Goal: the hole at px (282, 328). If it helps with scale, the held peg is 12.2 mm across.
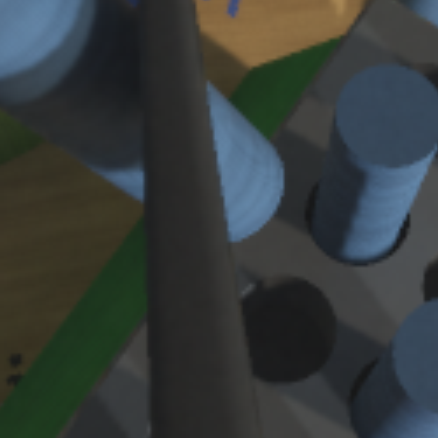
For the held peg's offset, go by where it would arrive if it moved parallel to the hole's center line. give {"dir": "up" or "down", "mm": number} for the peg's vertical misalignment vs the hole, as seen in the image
{"dir": "up", "mm": 5.6}
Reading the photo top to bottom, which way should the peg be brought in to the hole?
Toward the bottom
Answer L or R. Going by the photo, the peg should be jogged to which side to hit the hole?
R
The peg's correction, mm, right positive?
7.4 mm
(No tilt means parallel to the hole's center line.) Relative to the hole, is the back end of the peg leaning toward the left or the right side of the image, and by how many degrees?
Toward the left side, 20 degrees
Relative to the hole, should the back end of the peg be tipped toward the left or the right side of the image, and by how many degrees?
Toward the right side, 20 degrees
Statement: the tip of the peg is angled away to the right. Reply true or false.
true
